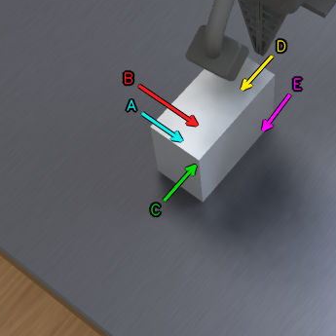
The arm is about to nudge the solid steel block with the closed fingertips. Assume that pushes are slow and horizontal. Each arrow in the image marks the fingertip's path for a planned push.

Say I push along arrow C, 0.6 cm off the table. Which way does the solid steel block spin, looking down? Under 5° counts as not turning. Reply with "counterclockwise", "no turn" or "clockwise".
no turn
